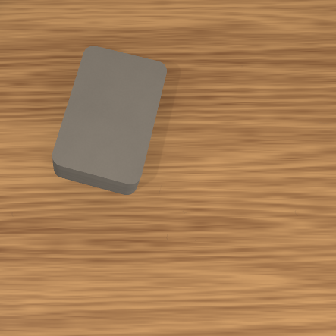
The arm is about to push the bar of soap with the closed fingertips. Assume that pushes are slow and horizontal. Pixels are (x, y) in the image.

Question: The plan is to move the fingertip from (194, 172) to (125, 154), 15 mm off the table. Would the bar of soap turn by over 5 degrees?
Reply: Yes
